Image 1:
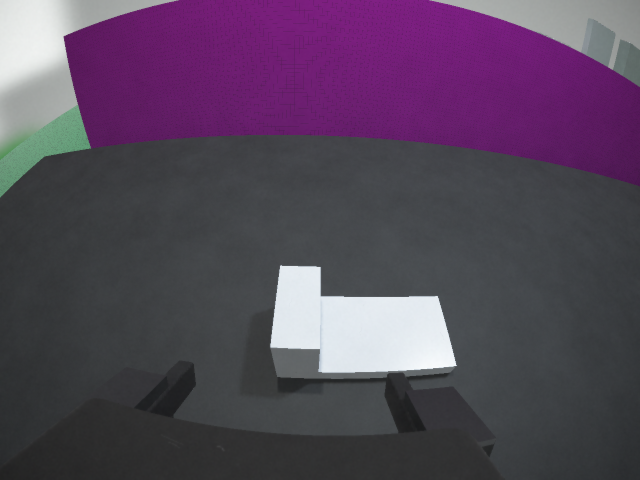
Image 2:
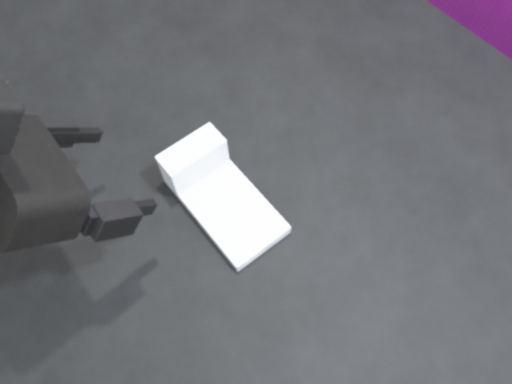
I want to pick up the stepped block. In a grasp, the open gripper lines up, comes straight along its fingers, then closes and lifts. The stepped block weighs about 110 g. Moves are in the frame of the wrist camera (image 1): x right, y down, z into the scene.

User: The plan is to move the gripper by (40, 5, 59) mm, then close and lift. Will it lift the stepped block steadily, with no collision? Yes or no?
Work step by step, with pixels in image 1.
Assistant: Open fingertips: (300, 344) and (428, 343)
Their height above the table: 25 mm
Way in: a finger hits the stepped block at (286, 348).
Answer: No

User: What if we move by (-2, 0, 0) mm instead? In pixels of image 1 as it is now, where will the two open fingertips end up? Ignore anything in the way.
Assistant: (192, 373) and (381, 384)

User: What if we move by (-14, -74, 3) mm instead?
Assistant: (162, 194) and (353, 197)

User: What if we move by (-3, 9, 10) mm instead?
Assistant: (199, 381) and (371, 392)

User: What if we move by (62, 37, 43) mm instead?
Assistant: (338, 405) and (464, 396)

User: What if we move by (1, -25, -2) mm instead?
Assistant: (191, 317) and (393, 327)

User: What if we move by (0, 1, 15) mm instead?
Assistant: (207, 363) and (378, 372)

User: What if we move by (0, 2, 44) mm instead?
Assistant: (225, 345) and (368, 352)
